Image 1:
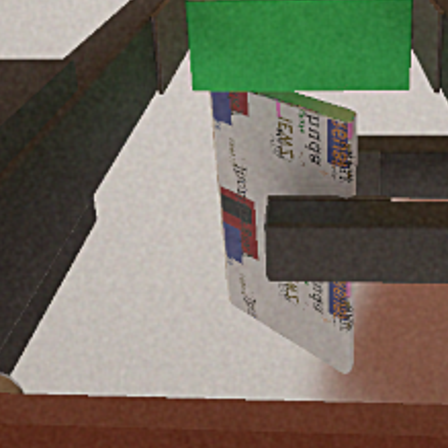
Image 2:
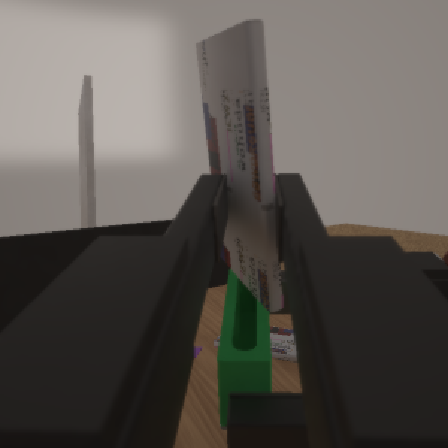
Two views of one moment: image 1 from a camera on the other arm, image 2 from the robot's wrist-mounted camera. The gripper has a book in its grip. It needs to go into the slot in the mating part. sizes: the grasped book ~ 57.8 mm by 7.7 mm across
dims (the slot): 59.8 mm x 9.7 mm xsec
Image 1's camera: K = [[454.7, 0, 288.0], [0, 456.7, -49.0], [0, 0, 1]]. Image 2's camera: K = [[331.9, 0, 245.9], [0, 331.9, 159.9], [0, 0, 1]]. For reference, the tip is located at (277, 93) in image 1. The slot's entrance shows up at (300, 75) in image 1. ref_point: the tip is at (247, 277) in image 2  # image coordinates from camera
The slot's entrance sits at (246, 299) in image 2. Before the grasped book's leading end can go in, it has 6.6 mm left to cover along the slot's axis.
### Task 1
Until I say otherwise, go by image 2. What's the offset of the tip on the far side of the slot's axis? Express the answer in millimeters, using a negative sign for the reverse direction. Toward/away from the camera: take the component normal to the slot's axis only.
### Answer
+8.0
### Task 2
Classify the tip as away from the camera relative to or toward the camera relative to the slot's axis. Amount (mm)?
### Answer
away, 8.0 mm
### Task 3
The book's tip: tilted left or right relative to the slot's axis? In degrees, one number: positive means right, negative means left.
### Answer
+4
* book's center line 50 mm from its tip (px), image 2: (237, 179)
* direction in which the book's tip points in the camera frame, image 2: [0.09, 0.97, 0.23]
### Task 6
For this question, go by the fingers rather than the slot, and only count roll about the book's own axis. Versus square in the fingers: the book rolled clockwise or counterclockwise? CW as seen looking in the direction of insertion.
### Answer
counterclockwise
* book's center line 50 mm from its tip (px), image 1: (282, 208)
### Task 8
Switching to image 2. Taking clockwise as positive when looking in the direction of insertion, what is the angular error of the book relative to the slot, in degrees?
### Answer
-28°
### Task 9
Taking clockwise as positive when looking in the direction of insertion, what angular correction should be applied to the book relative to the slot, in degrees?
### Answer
28°
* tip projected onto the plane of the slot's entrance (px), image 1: (276, 75)
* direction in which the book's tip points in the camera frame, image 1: [-0.03, -0.96, -0.29]
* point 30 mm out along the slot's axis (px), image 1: (302, 152)
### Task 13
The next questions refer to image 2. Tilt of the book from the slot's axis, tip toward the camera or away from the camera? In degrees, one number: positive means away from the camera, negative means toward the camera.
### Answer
0
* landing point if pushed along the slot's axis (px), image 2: (247, 289)
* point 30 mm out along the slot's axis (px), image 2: (245, 240)
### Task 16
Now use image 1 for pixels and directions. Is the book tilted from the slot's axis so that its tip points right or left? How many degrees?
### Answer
0 degrees
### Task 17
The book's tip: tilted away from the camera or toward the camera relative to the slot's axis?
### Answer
toward
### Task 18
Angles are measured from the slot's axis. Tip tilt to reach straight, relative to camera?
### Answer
4° away from the camera.
